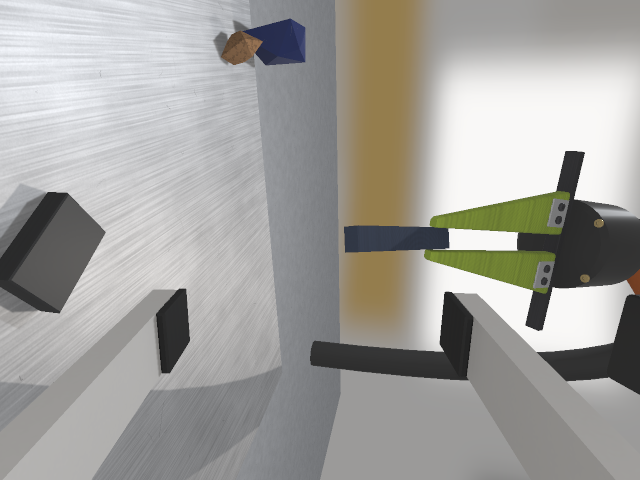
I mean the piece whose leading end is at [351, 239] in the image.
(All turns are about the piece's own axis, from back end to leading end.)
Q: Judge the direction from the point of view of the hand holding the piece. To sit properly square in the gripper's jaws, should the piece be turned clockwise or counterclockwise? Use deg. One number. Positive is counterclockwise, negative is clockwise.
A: 15
